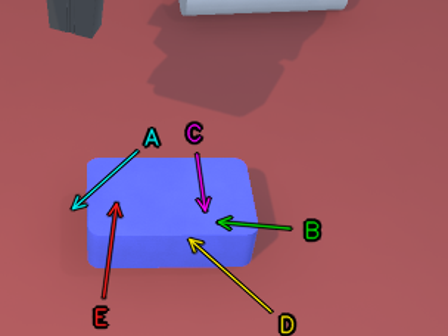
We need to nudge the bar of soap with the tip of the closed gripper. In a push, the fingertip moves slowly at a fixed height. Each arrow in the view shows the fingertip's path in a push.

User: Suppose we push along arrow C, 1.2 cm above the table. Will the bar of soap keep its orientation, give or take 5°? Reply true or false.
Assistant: false

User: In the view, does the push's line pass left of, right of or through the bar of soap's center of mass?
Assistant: Right of it

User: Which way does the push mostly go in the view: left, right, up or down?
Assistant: down

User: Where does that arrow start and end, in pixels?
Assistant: From (196, 154) to (205, 210)
